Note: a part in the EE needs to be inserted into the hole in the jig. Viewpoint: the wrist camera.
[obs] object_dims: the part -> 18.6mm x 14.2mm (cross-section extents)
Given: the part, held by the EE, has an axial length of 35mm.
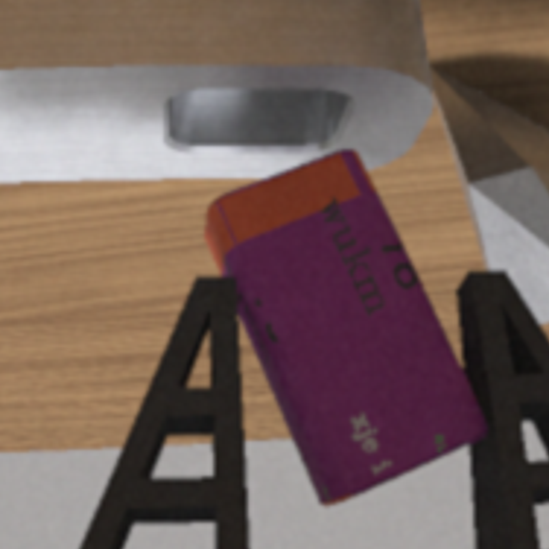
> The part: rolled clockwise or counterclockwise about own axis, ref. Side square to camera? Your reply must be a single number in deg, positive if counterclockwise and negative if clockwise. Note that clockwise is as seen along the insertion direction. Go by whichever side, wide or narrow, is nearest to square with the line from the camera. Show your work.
Across its tip, its midline runs from [207, 219] to [345, 166]
Square to the camera, that would run from [209, 224] to [346, 160]
So it's rolled about 14° clockwise
So: -14
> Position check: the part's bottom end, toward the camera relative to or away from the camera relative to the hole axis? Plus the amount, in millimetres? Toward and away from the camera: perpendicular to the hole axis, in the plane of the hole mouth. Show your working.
Tip at [277, 192], hole at [256, 123]
Gap along the axis ≈ 8.1 mm
Pushed straight in, it lands at [273, 129]
Its miss has a component of 6.8 px away from the camera
Scale that way ≈ 3.6 px/mm
Offset = 6.8 / 3.6 = 1.9 mm
So: Away, 1.9 mm
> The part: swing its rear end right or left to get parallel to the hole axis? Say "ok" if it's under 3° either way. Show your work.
Tip at [277, 192]
30 mm back along its center line: [387, 432]
If it were straight, that would be at [290, 454]
The difference has a component of 98.3 px right
At about 9.17 px/mm, that's 98.3 / 9.17 = 10.7 mm
Its rear end leans asin(10.7 / 30) = 21° that way, so its tip points left
So: Left
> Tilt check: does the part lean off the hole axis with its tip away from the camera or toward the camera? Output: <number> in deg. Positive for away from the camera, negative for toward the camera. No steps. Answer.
-3
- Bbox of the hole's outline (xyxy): [168, 92, 354, 151]
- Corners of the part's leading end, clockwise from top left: [209, 199], [354, 144], [337, 187], [206, 237]
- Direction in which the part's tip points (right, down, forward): [-0.38, -0.90, 0.23]
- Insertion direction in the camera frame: [-0.02, -0.97, 0.25]
